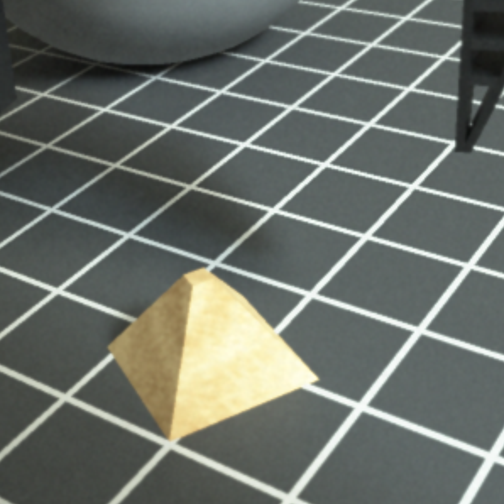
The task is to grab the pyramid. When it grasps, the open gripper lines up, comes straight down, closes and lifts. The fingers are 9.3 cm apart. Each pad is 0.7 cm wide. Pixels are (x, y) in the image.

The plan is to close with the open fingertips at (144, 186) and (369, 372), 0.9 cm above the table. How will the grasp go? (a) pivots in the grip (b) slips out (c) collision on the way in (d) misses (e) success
d
